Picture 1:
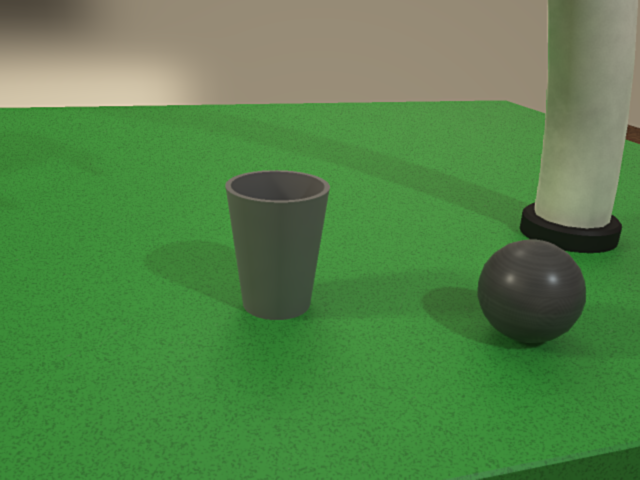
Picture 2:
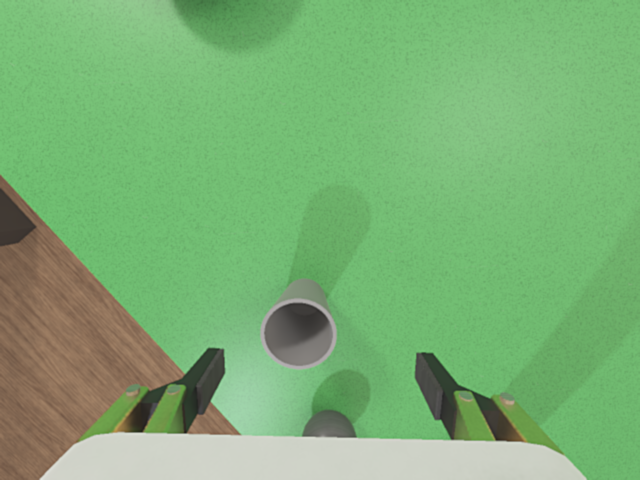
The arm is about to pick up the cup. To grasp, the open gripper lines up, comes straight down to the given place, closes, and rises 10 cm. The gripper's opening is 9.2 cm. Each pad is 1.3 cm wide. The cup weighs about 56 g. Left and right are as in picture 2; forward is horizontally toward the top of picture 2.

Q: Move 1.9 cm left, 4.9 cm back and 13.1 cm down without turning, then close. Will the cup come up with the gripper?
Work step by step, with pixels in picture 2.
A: Open fingertips: [253, 326] and [349, 328]
Their height above the table: 7.6 cm
Way in: clear.
The fingers overlap it by 1.4 cm from their tips.
Width at the pads: 6.8 cm
Once gripped, the pads press on it head-on.
Weight: about 56 g
Center of mass: [302, 312], 0.4 cm horizontally from the middle of where it's gripped
The pads can hold that.
Answer: Yes

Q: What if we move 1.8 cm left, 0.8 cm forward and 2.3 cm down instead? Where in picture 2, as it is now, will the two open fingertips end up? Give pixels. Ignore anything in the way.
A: [206, 324] and [371, 327]

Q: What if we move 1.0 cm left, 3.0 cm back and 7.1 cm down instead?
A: [245, 341] and [369, 344]

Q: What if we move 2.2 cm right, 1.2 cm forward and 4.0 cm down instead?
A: [282, 304] and [432, 307]

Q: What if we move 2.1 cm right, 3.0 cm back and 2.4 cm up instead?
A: [260, 459] and [479, 464]
